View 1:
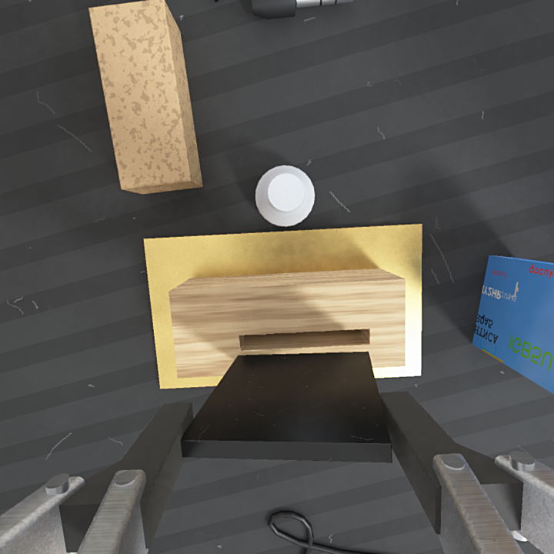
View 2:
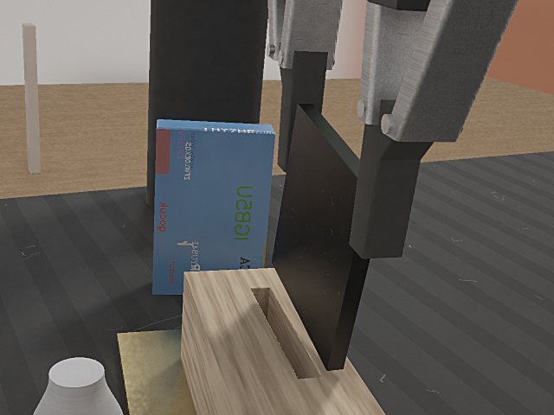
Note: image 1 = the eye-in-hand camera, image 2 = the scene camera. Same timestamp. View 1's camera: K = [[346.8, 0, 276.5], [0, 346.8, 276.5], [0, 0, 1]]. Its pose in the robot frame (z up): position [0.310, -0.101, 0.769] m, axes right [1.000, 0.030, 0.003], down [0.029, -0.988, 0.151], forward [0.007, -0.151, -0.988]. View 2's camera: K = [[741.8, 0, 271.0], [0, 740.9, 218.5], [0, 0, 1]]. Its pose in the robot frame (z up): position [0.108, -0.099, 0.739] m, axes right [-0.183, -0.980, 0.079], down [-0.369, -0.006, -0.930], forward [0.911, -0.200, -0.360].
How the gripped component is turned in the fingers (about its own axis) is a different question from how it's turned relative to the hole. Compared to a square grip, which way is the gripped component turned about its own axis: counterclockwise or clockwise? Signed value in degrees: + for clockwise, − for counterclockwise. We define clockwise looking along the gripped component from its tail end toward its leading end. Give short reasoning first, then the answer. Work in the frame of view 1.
Across its leading end, its midline runs from (238, 360) to (368, 357)
Square in the fingers, that would run from (238, 357) to (369, 359)
So it's rolled about 2° counterclockwise
=> -2
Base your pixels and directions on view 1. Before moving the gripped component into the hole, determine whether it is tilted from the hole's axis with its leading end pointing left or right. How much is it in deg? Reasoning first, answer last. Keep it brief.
Leading end at (301, 358)
50 mm back along its center line: (286, 423)
If it were straight, that would be at (313, 421)
The difference has a component of 27.1 px left
At about 3.24 px/mm, that's 27.1 / 3.24 = 8.4 mm
Its tail end leans asin(8.4 / 50) = 10° that way, so its leading end points right
=> 10° right
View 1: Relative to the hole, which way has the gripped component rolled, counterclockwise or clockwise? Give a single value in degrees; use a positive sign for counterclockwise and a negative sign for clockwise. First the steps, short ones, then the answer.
Across its leading end, its midline runs from (238, 360) to (368, 357)
Matched to the hole, that would run from (238, 358) to (369, 359)
So it's rolled about 2° counterclockwise
=> 2
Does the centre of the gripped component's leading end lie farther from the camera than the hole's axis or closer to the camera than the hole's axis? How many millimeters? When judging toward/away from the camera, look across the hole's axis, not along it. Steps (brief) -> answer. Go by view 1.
View 1: leading end at (301, 358), hole at (304, 340)
View 2: leading end at (304, 311), hole at (282, 327)
Let g be the gap along the axis, d the offset away from view 1's camera, and s the offset to the right in view 1
s ≈ -3.2 mm
In view 1 it looks 7.8 mm out along the axis: 0.33 g + 0.94 d + 0.03 s = 7.8
In view 2 it looks 6.2 mm out along the axis: 0.87 g + 0.23 d + 0.43 s = 6.2
Solving: g = 7.2 mm, d = 5.9 mm
=> 5.9 mm farther
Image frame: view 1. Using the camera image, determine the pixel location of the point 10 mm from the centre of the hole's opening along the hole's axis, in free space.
(306, 347)
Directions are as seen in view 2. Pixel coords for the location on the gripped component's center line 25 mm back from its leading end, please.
(316, 249)
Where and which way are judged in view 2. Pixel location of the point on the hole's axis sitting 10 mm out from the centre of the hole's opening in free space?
(285, 301)
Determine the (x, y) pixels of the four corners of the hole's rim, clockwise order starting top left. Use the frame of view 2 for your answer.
(250, 288), (269, 287), (321, 376), (298, 378)
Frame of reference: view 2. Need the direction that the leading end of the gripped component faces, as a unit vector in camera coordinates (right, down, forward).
[-0.14, 0.86, 0.50]
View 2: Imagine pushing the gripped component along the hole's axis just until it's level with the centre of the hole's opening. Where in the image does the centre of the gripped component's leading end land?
(302, 329)
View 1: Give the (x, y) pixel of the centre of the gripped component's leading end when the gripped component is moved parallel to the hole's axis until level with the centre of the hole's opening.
(300, 353)
